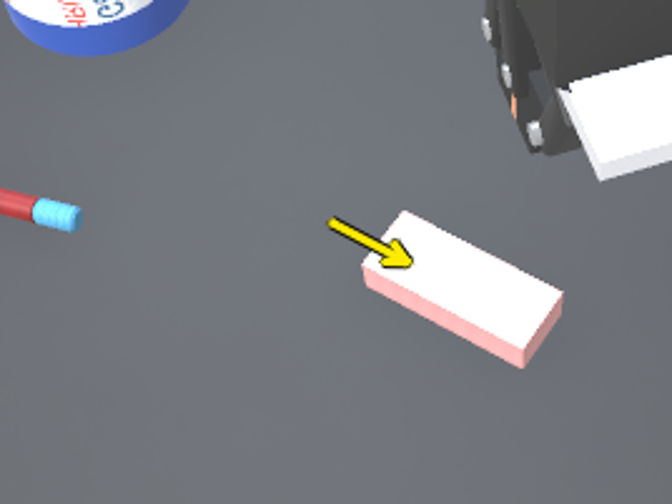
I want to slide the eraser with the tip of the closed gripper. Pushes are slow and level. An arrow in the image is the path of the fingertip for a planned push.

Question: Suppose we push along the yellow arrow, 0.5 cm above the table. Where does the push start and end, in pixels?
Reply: From (332, 222) to (407, 262)

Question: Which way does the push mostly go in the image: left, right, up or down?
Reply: right

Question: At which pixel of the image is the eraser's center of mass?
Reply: (462, 288)

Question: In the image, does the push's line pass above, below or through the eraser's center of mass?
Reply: Through it

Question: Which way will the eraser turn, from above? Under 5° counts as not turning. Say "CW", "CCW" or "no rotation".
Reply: no rotation
